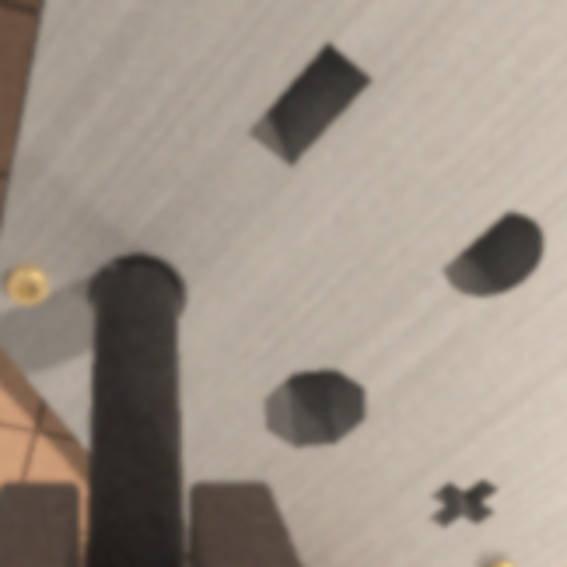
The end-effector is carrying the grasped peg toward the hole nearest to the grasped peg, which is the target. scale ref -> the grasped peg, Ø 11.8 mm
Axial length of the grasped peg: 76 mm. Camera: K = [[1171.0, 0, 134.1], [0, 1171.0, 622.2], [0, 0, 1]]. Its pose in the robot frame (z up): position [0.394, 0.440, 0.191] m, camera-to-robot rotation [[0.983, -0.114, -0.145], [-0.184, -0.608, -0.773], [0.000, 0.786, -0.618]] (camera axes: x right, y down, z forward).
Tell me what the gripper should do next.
It's lined up and straight, so slide it straight in.

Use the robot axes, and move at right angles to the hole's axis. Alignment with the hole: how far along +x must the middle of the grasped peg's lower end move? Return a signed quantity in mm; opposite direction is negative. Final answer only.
0.2

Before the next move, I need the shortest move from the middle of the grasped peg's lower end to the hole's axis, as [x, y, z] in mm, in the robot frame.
[0.2, 0.0, 0.0]

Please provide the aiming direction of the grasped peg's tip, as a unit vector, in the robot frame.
[0.00, 0.00, -1.00]

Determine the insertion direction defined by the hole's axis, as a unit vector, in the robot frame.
[0.00, 0.00, -1.00]

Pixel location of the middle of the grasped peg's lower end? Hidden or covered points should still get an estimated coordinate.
[135, 300]

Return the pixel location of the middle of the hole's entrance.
[137, 296]

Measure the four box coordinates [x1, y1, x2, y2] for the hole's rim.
[93, 258, 180, 331]

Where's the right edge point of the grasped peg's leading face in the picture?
[177, 300]

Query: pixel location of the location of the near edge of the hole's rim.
[137, 258]

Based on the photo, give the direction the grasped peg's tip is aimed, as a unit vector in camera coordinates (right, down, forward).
[0.00, -0.79, 0.62]

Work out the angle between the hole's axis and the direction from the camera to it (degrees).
36 degrees

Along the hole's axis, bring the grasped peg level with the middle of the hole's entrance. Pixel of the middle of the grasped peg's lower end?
[135, 295]

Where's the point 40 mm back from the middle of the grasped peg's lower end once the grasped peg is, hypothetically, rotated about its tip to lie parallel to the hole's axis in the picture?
[136, 505]
